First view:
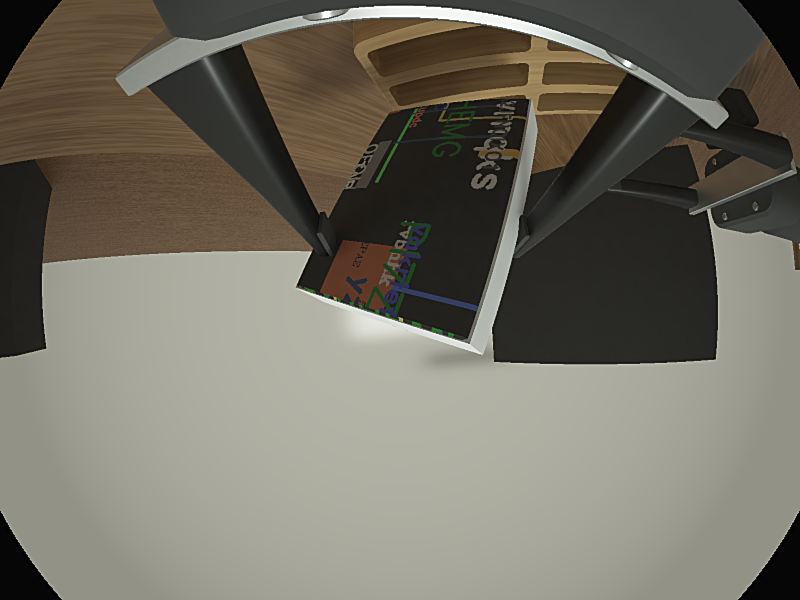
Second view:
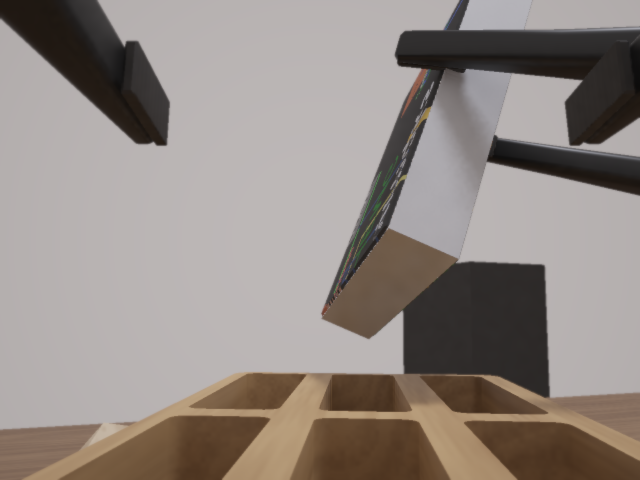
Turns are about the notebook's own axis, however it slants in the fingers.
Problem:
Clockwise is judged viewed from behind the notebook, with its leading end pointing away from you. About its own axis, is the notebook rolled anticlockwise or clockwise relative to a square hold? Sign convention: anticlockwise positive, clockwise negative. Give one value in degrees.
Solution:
29.4
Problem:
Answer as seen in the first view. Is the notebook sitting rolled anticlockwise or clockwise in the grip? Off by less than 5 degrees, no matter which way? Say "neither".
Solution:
Anticlockwise
